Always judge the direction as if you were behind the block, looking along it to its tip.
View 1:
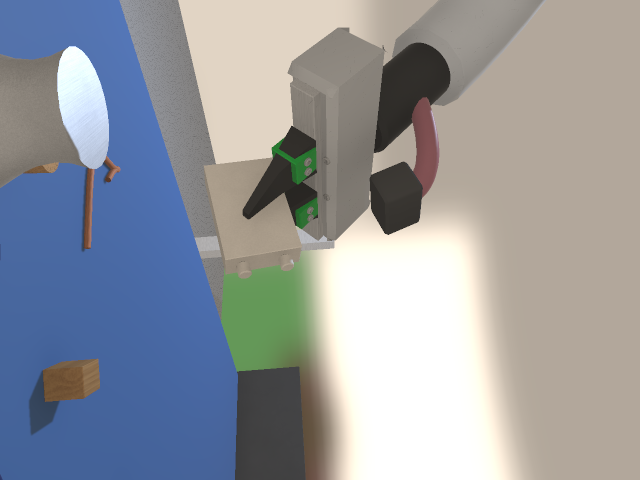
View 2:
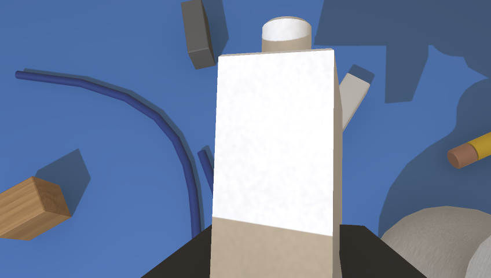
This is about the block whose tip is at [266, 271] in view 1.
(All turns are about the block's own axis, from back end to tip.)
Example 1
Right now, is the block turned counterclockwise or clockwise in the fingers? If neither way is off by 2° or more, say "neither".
counterclockwise
